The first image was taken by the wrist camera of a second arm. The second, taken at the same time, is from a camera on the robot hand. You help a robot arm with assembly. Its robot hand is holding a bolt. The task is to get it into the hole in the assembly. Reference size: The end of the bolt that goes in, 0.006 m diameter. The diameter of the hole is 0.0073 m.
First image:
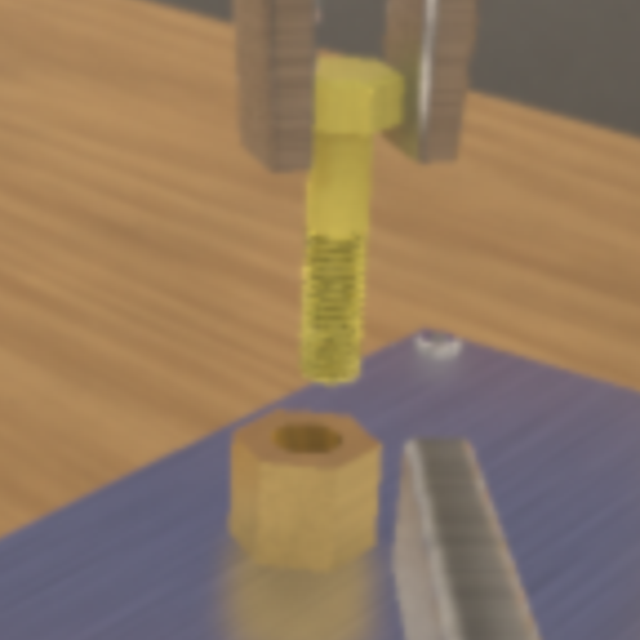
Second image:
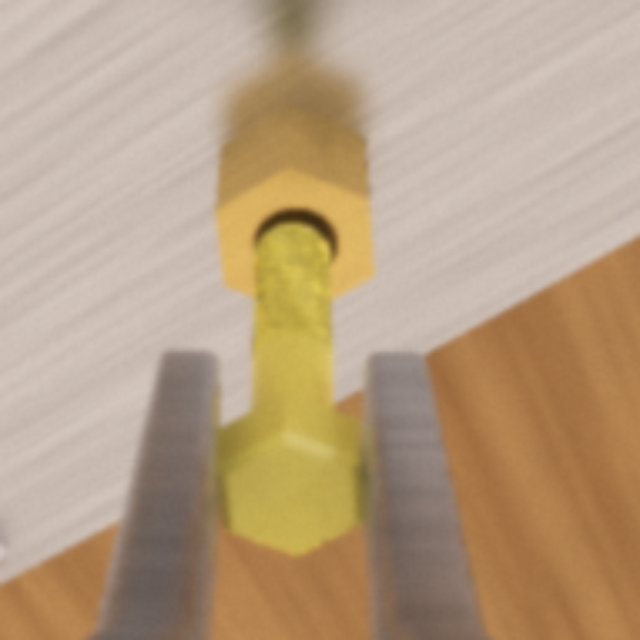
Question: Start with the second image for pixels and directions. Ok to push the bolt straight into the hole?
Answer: Not yet. Shift the bolt 5 mm away from the camera. Then push it straight in.
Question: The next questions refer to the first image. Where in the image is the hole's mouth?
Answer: (306, 438)
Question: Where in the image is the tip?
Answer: (329, 372)
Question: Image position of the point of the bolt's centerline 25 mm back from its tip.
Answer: (342, 120)
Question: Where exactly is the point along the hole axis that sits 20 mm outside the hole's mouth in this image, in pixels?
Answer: (315, 250)
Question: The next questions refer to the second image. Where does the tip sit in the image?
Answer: (292, 254)
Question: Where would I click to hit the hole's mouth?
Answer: (295, 244)
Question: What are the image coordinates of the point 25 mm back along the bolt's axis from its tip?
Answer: (291, 454)
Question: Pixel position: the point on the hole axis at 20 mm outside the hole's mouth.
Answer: (295, 385)
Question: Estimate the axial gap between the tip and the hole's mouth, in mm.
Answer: 9 mm
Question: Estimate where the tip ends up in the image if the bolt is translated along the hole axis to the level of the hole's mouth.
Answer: (293, 195)
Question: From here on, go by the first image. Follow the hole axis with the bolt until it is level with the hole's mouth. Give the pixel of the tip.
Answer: (324, 458)
